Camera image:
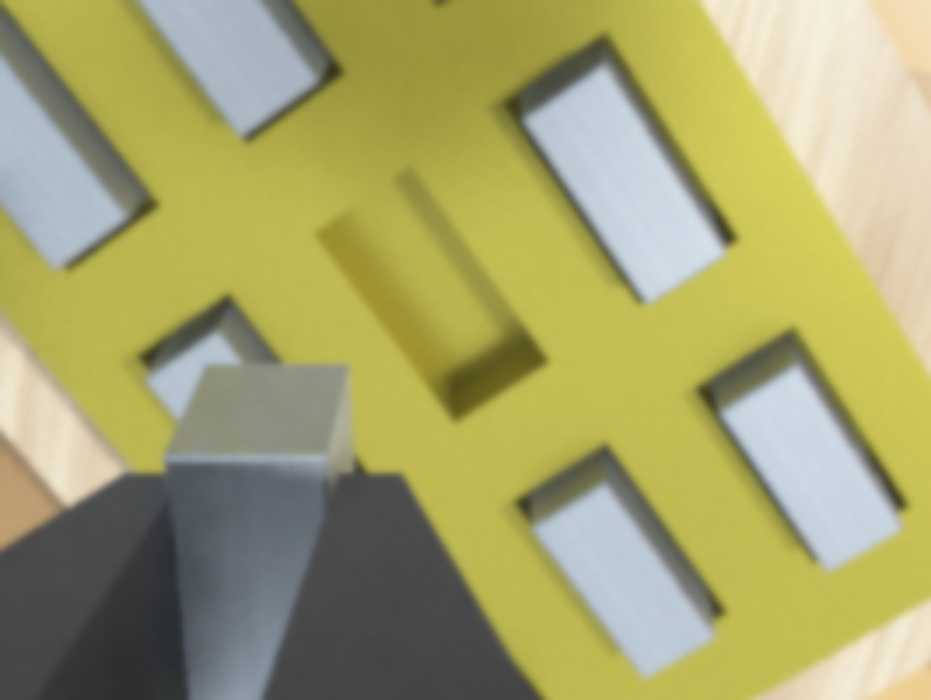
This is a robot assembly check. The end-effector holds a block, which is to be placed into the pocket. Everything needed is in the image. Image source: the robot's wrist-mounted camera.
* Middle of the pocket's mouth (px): [433, 298]
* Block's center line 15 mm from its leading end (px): [265, 595]
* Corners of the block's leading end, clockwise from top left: [206, 363], [349, 363], [361, 659], [229, 659]
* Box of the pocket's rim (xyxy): [313, 165, 550, 423]
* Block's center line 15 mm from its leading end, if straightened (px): [265, 595]
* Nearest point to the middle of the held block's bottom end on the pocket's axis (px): [397, 579]
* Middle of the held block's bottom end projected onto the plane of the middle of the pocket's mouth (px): [360, 253]
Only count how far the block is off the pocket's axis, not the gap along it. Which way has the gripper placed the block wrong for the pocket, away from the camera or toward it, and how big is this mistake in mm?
Toward the camera, 3.9 mm.
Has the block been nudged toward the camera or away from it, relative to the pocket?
Toward it
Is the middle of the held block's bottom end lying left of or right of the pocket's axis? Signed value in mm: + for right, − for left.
-10.5
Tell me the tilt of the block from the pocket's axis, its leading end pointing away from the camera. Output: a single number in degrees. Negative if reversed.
0
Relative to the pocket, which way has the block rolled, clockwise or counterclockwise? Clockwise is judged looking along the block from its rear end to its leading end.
Clockwise
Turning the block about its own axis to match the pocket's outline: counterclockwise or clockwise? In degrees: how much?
34 degrees counterclockwise
